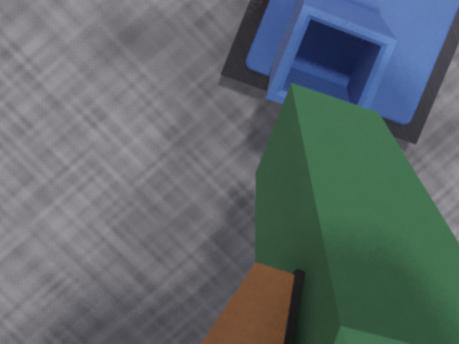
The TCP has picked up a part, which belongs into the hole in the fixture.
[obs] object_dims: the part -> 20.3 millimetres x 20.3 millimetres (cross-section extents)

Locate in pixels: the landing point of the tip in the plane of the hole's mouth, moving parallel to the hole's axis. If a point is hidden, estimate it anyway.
(314, 76)

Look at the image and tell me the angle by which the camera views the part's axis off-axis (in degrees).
23°

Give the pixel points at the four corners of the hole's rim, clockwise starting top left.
(310, 19), (382, 47), (353, 117), (281, 91)

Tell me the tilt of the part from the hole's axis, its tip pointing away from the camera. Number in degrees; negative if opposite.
1

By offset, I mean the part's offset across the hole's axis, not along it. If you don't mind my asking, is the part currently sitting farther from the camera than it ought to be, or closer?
farther

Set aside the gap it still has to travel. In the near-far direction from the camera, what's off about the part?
It's too far from the camera.

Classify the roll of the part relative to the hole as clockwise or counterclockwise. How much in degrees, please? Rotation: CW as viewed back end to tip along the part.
0°

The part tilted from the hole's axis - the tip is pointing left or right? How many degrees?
Left, 5°

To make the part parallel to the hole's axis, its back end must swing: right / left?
Left

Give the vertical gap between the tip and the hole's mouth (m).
0.0453 m

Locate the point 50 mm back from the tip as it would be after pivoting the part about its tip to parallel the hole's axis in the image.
(326, 303)

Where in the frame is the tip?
(317, 140)

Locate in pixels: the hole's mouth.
(332, 69)
